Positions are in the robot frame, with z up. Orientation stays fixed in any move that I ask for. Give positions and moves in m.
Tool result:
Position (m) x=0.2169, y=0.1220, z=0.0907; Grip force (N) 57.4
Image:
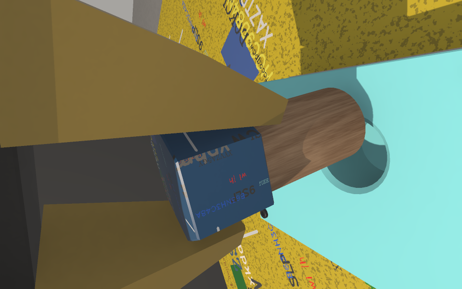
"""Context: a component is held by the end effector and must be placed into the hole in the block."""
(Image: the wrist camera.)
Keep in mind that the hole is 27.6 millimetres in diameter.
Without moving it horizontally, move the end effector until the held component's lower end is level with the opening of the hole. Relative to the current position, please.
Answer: x=0.0000, y=0.0000, z=-0.0030
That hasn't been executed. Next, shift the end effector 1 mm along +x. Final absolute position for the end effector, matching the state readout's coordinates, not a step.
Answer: x=0.2179, y=0.1220, z=0.0907
